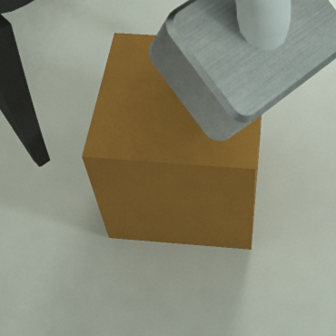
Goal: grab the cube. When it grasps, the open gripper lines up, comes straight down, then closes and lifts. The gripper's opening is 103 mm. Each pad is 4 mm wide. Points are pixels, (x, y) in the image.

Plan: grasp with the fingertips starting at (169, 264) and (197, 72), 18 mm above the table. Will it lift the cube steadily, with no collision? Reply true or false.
true
